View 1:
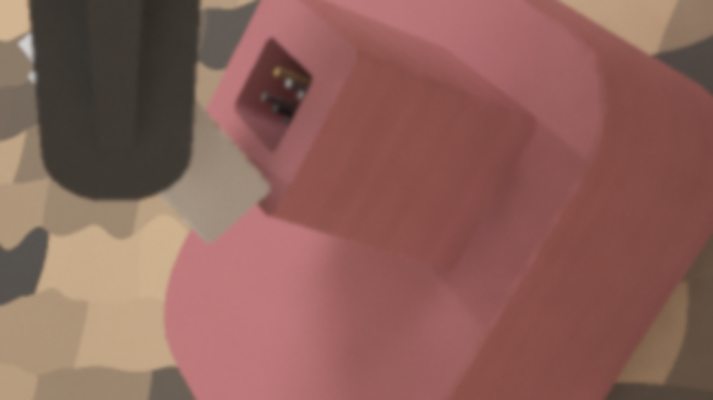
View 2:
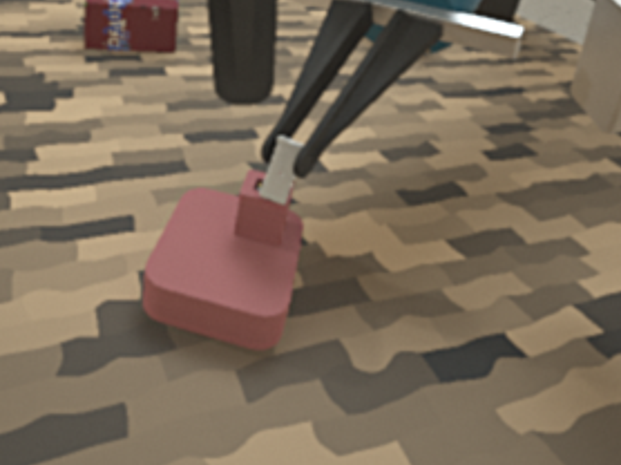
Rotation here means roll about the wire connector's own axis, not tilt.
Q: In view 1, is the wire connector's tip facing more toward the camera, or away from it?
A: away
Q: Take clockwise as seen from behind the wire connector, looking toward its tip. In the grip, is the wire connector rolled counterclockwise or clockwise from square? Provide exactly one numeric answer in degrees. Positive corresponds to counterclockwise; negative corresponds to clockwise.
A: 27
